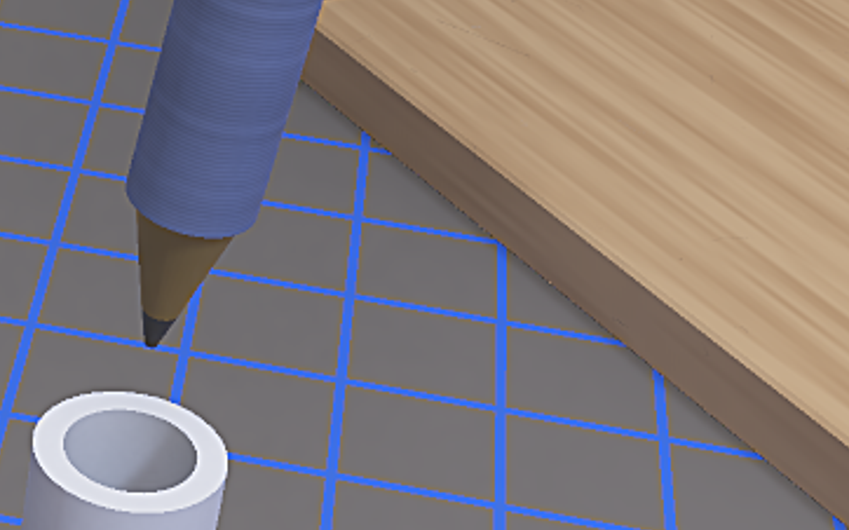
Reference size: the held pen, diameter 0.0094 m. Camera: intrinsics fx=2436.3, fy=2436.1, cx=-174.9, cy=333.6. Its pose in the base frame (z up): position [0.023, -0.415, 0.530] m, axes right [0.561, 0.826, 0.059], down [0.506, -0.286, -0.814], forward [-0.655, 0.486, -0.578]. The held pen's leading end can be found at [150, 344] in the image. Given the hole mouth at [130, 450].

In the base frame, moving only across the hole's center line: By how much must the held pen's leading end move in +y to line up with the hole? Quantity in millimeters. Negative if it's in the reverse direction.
-2

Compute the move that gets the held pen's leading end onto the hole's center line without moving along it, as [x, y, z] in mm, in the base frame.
[1.9, -2.2, 0.0]

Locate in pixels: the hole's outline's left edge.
[63, 438]

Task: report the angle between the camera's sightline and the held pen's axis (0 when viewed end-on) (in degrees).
55 deg

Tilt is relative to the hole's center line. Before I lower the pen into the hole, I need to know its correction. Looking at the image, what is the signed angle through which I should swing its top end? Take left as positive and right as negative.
5°

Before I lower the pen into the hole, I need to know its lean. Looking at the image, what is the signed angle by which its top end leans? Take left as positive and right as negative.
-5°

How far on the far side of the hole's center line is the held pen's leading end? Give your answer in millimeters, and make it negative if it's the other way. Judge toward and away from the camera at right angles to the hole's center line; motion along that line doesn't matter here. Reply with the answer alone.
3

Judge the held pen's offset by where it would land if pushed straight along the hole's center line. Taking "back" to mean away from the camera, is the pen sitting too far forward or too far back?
too far back

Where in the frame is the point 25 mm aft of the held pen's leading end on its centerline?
[234, 46]

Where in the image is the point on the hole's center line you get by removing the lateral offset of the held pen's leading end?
[144, 365]

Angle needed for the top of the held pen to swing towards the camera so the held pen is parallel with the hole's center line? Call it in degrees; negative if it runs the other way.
0

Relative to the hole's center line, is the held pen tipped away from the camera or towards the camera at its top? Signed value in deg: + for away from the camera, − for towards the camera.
0

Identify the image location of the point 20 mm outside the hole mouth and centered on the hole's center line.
[168, 221]

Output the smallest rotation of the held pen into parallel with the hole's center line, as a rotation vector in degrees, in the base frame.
[4, -4, 0]

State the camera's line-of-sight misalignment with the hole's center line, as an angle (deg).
53 deg

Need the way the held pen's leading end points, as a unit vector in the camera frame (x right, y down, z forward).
[-0.15, 0.80, 0.59]

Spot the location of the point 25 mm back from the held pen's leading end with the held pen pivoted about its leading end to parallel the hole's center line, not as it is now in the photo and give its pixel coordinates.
[201, 39]

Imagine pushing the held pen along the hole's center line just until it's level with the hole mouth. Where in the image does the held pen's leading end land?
[136, 427]

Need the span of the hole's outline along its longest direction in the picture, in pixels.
135 px

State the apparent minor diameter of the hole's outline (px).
81 px
